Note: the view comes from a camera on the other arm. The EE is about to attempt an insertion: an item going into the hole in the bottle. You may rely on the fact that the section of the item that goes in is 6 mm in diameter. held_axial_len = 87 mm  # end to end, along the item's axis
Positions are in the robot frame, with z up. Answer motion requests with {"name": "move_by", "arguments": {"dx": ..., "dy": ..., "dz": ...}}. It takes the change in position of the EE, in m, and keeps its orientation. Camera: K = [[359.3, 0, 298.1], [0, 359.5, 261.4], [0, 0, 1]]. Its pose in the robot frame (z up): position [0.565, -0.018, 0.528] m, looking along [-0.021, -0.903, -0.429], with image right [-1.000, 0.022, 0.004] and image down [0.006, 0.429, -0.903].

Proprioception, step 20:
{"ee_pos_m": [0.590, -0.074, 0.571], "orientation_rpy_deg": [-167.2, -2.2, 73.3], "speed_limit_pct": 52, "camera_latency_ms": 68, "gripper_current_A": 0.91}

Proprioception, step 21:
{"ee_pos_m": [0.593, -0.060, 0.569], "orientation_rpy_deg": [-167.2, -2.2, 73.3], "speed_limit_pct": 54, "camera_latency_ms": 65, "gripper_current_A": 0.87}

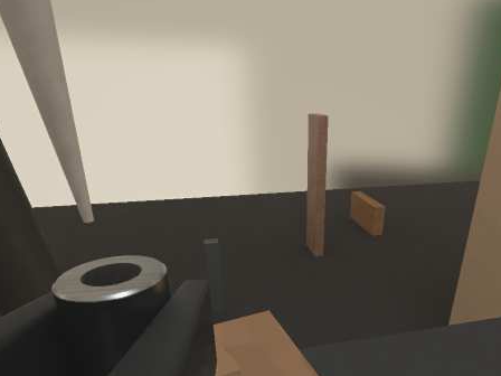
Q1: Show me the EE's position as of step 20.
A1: [0.590, -0.074, 0.571]

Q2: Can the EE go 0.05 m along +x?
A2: {"name": "move_by", "arguments": {"dx": 0.050, "dy": 0.000, "dz": 0.000}}
